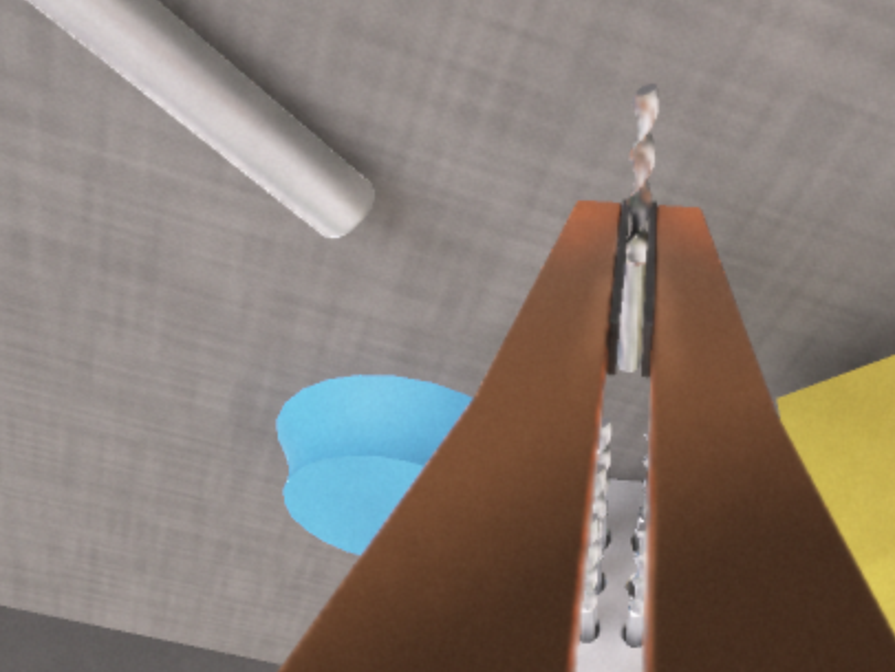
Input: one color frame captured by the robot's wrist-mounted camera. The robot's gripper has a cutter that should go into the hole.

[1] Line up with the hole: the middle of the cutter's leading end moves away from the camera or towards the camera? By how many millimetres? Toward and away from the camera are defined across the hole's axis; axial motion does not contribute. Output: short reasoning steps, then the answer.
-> Leading end at (628, 364), hole at (640, 586)
Gap along the axis ≈ 70.9 mm
Pushed straight in, it lands at (615, 565)
Its miss has a component of 19.1 px away from the camera
Scale that way ≈ 4.51 px/mm
Offset = 19.1 / 4.51 = 4.2 mm
=> towards, 4.2 mm
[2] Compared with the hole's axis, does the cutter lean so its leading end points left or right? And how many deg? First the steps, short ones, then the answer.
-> Leading end at (628, 364)
50 mm back along its center line: (643, 136)
If it were straight, that would be at (642, 148)
The difference has a component of 0.2 px left
At about 7.23 px/mm, that's 0.2 / 7.23 = 0.0 mm
Its tail end leans asin(0.0 / 50) = 0° that way
=> 0°
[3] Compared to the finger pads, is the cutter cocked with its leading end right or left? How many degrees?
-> 0°
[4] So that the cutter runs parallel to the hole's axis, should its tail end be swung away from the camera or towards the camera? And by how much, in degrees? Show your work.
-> If it were straight, the cutter would be seen about 36° from end-on
It's seen about 39° from end-on
Its tail end leans 39 - 36 = 3° away from the camera, so its leading end points towards the camera
=> towards, 3°
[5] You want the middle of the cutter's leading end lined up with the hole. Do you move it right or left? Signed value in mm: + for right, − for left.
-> 5.4
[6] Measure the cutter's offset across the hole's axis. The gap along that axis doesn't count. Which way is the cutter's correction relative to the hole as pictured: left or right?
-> Right
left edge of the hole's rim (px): (627, 585)
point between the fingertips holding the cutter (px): (638, 221)
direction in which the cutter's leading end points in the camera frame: [-0.08, 0.74, 0.67]
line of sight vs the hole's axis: 26°
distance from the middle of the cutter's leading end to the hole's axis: 6.9 mm
